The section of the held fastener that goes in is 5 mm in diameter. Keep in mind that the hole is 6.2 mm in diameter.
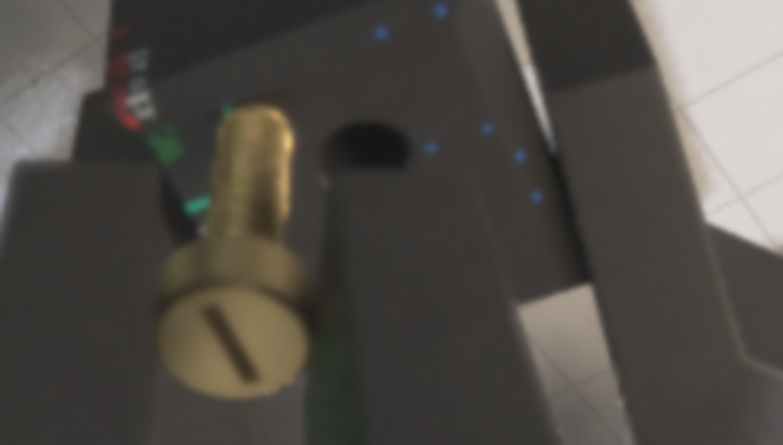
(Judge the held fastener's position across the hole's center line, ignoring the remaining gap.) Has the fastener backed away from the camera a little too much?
No
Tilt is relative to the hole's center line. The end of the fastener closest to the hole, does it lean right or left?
It leans right.
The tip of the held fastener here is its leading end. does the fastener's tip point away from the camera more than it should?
yes
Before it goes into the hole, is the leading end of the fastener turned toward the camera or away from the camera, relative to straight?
away
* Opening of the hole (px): (365, 161)
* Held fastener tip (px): (255, 134)
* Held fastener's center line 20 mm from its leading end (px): (231, 340)
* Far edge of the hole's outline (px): (367, 195)
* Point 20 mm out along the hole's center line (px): (393, 371)
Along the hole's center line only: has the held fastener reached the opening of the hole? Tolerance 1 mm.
Yes
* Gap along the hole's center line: 0.8 mm
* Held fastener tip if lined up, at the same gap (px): (366, 169)
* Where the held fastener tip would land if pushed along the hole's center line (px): (254, 126)
